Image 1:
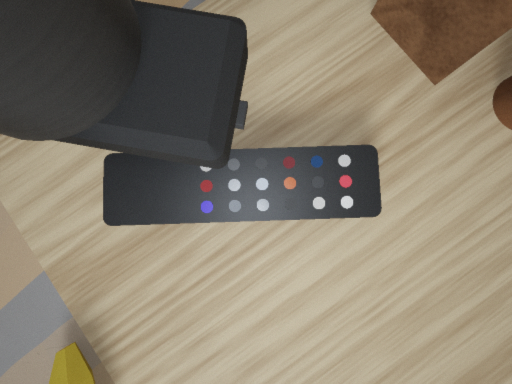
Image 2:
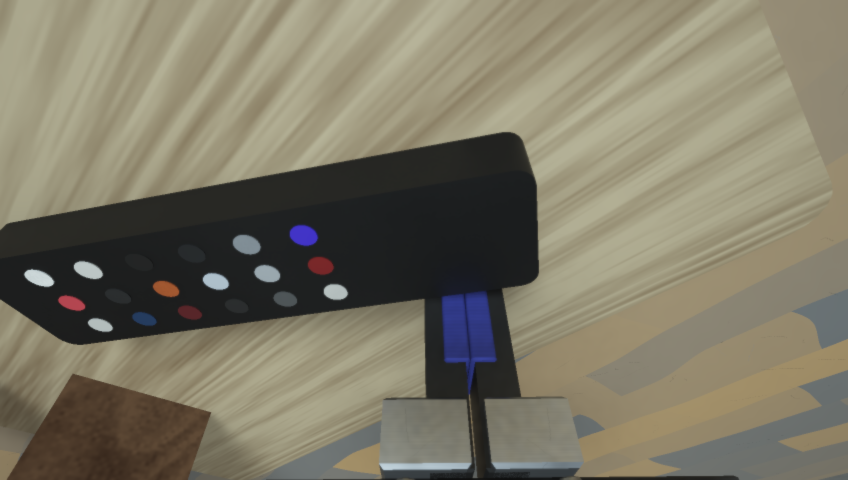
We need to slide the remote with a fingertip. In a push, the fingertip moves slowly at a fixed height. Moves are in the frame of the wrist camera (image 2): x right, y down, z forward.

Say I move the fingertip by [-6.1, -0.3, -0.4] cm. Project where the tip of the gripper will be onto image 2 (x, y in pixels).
[277, 290]

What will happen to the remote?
It slides along with almost no turn.
